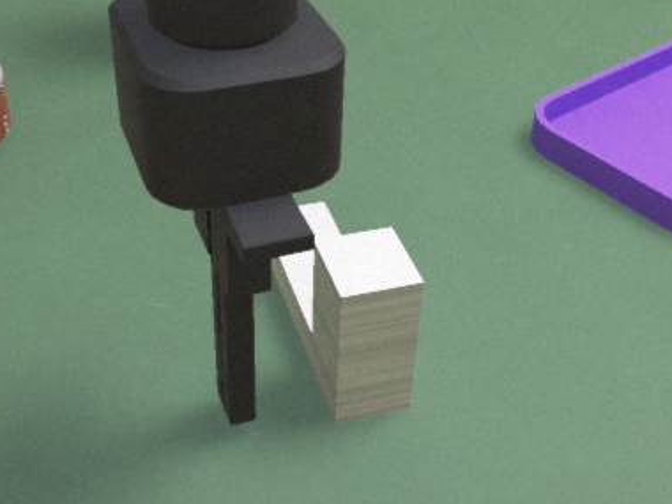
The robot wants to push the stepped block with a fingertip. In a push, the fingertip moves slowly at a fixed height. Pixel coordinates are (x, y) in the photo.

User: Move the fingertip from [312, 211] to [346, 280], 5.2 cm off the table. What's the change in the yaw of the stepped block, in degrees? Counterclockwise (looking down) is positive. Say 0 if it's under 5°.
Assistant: 7
